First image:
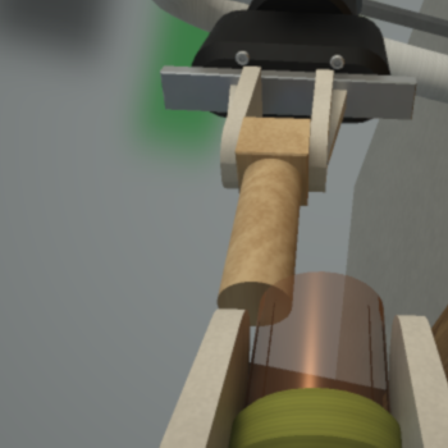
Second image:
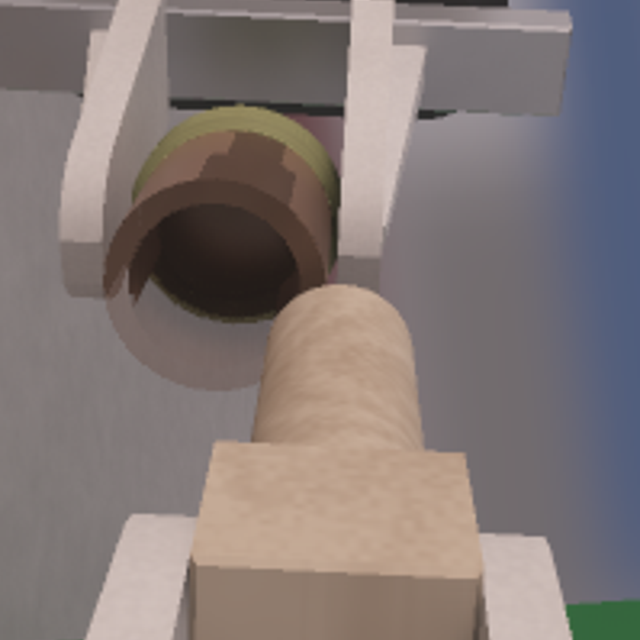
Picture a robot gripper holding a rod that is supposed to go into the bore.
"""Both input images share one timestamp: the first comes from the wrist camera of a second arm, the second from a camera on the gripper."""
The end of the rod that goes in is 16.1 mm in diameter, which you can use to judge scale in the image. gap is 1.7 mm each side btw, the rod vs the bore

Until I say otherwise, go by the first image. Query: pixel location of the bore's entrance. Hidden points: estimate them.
(321, 311)
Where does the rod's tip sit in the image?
(254, 305)
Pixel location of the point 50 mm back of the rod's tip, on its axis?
(276, 157)
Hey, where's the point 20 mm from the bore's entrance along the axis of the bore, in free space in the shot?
(324, 237)
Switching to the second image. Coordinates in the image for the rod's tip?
(339, 354)
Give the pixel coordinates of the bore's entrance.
(214, 286)
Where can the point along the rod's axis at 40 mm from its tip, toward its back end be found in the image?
(334, 558)
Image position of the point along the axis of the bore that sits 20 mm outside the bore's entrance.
(190, 360)
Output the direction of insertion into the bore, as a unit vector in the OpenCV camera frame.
[0.04, -0.22, 0.98]
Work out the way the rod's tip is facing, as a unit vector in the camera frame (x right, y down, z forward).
[0.02, -0.21, 0.98]
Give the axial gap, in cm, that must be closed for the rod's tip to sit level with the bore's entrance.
0.47 cm
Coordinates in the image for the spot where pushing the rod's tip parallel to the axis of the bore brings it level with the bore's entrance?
(340, 337)
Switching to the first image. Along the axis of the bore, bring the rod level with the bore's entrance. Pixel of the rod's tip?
(251, 324)
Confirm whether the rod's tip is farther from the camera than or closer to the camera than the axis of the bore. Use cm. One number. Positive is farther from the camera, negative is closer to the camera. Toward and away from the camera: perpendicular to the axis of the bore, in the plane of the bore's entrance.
0.64
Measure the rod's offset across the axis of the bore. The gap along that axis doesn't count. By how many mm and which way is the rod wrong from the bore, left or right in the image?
13.9 mm left
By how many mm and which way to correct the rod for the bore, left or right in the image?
13.9 mm right
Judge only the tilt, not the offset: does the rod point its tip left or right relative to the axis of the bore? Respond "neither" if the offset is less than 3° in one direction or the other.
neither
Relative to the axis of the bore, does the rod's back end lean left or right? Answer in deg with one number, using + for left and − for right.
1
